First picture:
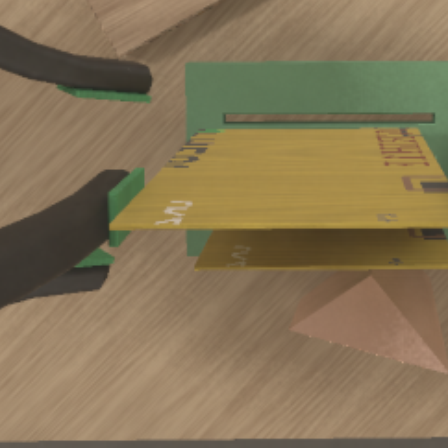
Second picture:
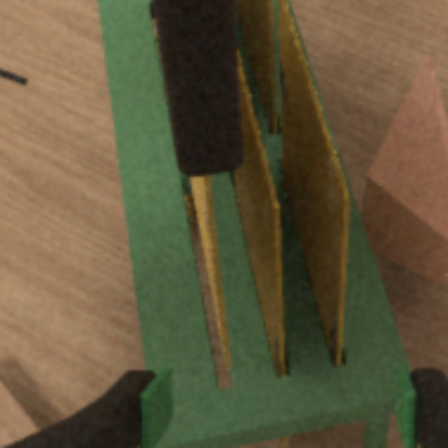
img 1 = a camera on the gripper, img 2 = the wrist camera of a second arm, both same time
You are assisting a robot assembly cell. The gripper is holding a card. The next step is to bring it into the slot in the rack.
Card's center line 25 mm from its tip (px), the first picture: (305, 149)
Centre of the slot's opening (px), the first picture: (328, 119)
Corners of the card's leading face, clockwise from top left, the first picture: (204, 129), (411, 128), (411, 131), (204, 132)
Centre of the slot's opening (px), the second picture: (205, 272)
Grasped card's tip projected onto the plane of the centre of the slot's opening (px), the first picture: (310, 122)
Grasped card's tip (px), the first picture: (308, 130)
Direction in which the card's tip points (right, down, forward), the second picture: [-0.03, 0.65, 0.76]
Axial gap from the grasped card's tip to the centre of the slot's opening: 14 mm
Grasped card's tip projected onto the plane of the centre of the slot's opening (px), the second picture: (211, 290)
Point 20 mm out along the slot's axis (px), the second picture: (196, 214)
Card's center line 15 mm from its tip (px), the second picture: (200, 204)
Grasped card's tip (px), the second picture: (206, 252)
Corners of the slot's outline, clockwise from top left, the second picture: (180, 176), (192, 174), (233, 385), (219, 388)
